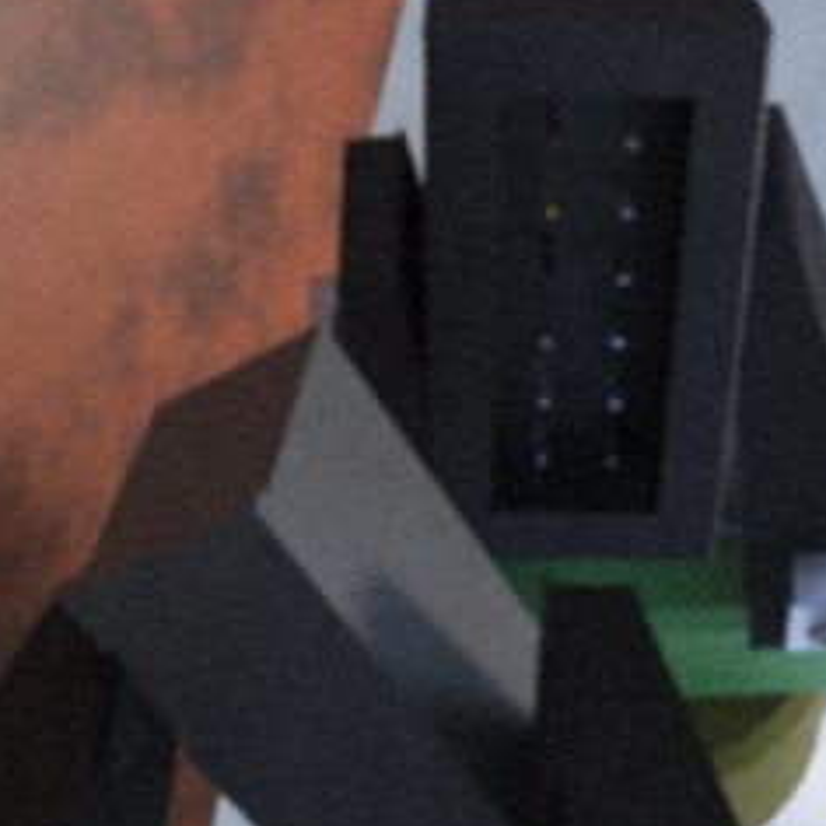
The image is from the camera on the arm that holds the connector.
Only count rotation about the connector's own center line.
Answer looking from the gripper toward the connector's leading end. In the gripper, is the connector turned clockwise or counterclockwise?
counterclockwise
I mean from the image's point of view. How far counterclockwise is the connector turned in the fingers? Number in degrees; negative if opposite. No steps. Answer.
31
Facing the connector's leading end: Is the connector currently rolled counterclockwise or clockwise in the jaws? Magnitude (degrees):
31° clockwise
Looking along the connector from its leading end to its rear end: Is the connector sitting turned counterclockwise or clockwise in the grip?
clockwise
